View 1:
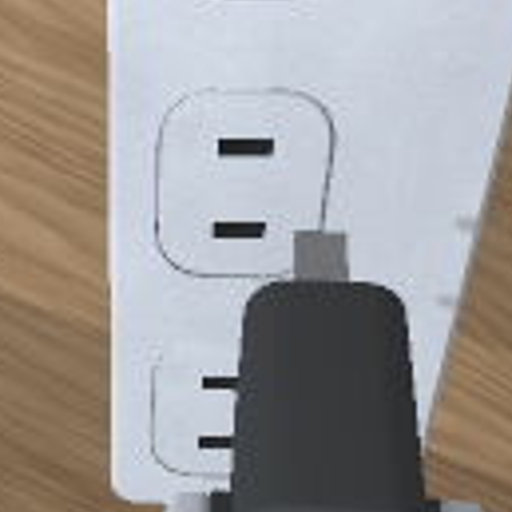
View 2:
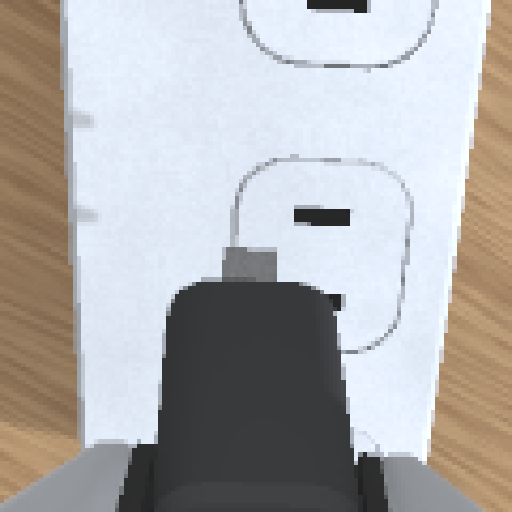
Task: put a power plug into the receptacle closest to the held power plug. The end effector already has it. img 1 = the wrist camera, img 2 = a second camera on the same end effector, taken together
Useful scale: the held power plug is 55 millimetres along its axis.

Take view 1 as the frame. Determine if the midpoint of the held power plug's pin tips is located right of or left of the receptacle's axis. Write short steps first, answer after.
Tip at x=314, y=276, receptacle at x=242, y=190
Gap along the axis ≈ 16.3 mm
Pushed straight in, it lands at x=307, y=207
Its miss has a component of 64.2 px right
Scale that way ≈ 7.42 px/mm
Offset = 64.2 / 7.42 = 8.7 mm
So: right

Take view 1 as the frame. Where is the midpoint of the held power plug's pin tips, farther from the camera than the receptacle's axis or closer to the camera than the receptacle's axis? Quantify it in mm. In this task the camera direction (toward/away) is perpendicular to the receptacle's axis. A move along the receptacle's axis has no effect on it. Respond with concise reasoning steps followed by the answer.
View 1: tip at x=314, y=276, receptacle at x=242, y=190
View 2: tip at x=247, y=299, receptacle at x=319, y=260
Let g be the gap along the axis, d the offset away from view 1's camera, and s the offset to the right in view 1
s ≈ 8.7 mm
In view 1 it looks 11.4 mm out along the axis: 0.52 g + 0.85 d - 0.04 s = 11.4
In view 2 it looks 4.5 mm out along the axis: 0.46 g - 0.89 d + 0.05 s = 4.5
Solving: g = 16.3 mm, d = 3.9 mm
So: farther, 3.9 mm

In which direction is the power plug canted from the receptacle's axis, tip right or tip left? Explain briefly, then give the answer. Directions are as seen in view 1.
Tip at x=314, y=276
30 mm back along its center line: x=317, y=434
If it were straight, that would be at x=329, y=435
The difference has a component of 11.7 px left
At about 9.15 px/mm, that's 11.7 / 9.15 = 1.3 mm
Its back end leans asin(1.3 / 30) = 2° that way, so its tip points right
So: right
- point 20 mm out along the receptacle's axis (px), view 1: x=244, y=276
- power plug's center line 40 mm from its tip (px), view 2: x=251, y=501
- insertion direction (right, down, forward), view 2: [0.01, -0.57, 0.82]
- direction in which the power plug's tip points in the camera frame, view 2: [-0.03, -0.57, 0.82]
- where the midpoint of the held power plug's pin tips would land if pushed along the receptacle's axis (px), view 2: x=251, y=239
